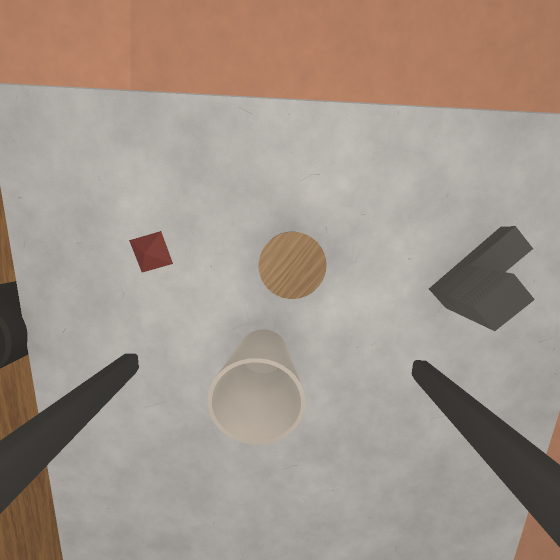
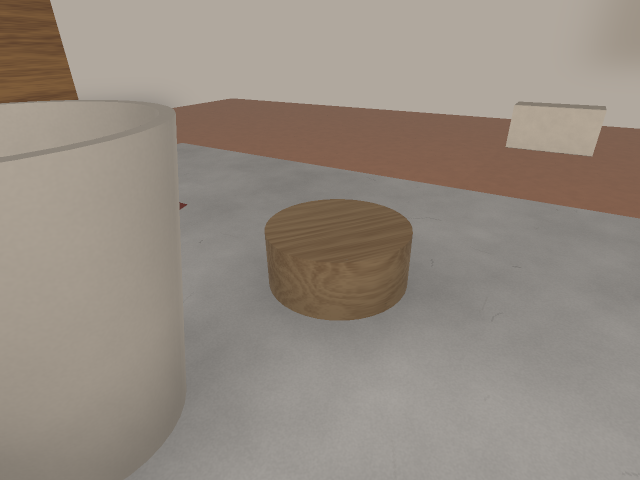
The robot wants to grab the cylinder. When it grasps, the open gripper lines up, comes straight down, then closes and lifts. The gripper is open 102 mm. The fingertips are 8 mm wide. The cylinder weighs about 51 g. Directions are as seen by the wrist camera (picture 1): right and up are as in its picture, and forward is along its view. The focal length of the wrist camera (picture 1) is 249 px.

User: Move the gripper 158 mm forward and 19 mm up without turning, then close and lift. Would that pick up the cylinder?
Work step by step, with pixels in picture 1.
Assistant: Open fingertips: [227, 291] and [328, 294]
Their height above the table: 16 mm
Way in: clear.
The fingers overlap it by 11 mm from their tips.
They only catch its edge, so the first finger pushes it aside.
Answer: No.

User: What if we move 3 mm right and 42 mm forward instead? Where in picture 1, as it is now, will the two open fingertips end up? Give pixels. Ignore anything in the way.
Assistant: [187, 336] and [376, 340]

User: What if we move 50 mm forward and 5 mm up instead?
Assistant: [188, 324] and [366, 328]

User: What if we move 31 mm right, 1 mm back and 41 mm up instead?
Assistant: [223, 250] and [497, 257]

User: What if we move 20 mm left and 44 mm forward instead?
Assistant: [148, 335] and [333, 339]

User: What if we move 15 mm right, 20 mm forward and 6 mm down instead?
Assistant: [197, 359] and [422, 365]

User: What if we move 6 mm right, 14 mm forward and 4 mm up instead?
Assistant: [171, 340] and [410, 346]

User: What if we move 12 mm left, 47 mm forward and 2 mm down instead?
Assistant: [164, 337] and [346, 341]

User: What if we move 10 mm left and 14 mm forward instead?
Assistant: [133, 351] and [372, 356]
